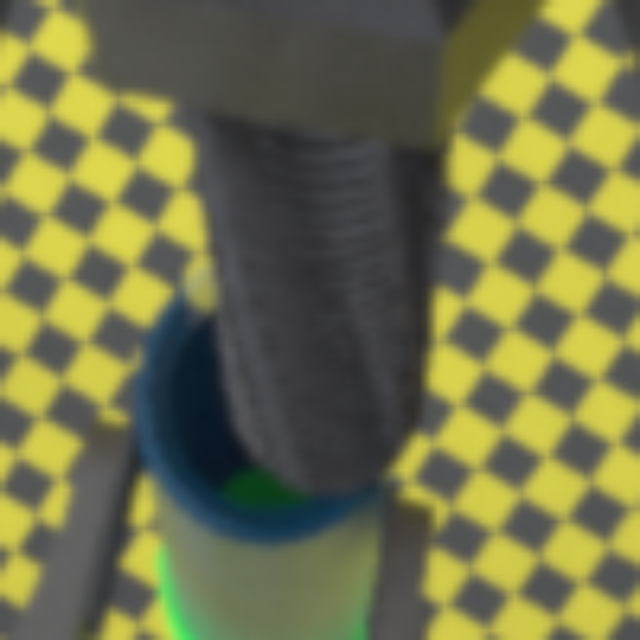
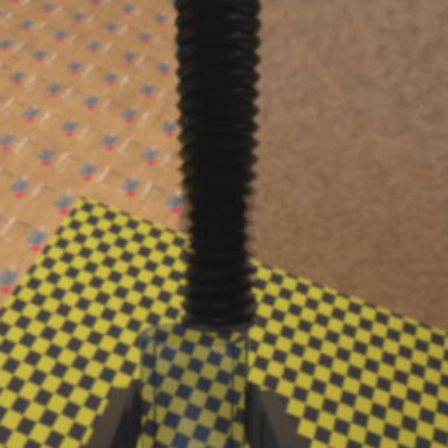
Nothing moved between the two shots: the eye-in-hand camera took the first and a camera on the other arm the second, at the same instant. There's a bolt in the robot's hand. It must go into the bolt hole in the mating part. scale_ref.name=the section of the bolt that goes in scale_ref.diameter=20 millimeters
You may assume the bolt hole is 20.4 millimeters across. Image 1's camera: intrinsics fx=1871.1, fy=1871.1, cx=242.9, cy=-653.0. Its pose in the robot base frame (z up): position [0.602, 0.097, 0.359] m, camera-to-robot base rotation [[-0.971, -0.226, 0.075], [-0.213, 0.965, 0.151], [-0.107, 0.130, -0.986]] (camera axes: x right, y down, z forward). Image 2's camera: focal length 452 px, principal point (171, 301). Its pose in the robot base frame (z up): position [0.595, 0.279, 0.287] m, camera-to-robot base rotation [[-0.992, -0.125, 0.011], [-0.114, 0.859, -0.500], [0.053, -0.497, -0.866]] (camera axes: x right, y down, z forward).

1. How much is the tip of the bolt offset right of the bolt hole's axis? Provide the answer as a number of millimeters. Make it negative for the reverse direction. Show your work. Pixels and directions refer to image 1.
Tip at (328, 388), bolt hole at (267, 389)
Gap along the axis ≈ 2.0 mm
Pushed straight in, it lands at (328, 393)
Its miss has a component of 60.5 px right
Scale that way ≈ 9.81 px/mm
Offset = 60.5 / 9.81 = 6.2 mm
Final answer: +6.2

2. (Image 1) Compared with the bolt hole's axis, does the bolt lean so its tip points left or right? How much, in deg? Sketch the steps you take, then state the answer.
Tip at (328, 388)
50 mm back along its center line: (323, 213)
If it were straight, that would be at (337, 213)
The difference has a component of 14.1 px left
At about 12.25 px/mm, that's 14.1 / 12.25 = 1.2 mm
Its back end leans asin(1.2 / 50) = 1° that way, so its tip points right
Final answer: 1° right

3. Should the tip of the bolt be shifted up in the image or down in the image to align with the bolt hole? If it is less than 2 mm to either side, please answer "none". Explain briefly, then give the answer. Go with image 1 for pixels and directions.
Tip at (328, 388), bolt hole at (267, 389)
Gap along the axis ≈ 2.0 mm
Pushed straight in, it lands at (328, 393)
Its miss has a component of 4.4 px down in the image
Scale that way ≈ 10.89 px/mm
Offset = 4.4 / 10.89 = 0.4 mm
Final answer: none

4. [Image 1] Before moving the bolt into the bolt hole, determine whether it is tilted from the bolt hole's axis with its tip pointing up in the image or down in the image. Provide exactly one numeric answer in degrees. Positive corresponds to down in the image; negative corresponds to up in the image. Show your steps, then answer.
Tip at (328, 388)
50 mm back along its center line: (323, 213)
If it were straight, that would be at (337, 213)
The difference has a component of 0.5 px up in the image
At about 12.78 px/mm, that's 0.5 / 12.78 = 0.0 mm
Its back end leans asin(0.0 / 50) = 0° that way
Final answer: 0

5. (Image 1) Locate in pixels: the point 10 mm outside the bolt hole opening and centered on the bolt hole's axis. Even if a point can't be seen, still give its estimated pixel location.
(266, 360)

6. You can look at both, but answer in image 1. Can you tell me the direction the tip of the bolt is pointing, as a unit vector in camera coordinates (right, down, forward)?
[0.04, 0.69, 0.72]

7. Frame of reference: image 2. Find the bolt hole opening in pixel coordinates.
(194, 333)

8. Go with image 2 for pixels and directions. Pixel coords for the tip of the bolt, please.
(218, 324)

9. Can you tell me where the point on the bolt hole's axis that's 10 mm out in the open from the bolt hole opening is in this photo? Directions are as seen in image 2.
(194, 294)

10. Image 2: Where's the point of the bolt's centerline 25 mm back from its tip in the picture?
(218, 224)

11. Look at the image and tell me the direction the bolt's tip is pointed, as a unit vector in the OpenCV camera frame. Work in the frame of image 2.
[0.02, 0.99, 0.16]

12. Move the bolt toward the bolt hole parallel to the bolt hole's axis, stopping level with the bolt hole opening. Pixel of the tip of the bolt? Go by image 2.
(218, 332)

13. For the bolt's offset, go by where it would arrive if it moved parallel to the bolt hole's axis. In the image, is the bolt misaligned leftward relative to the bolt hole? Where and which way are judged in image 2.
No

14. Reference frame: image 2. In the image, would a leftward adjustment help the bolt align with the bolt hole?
Yes
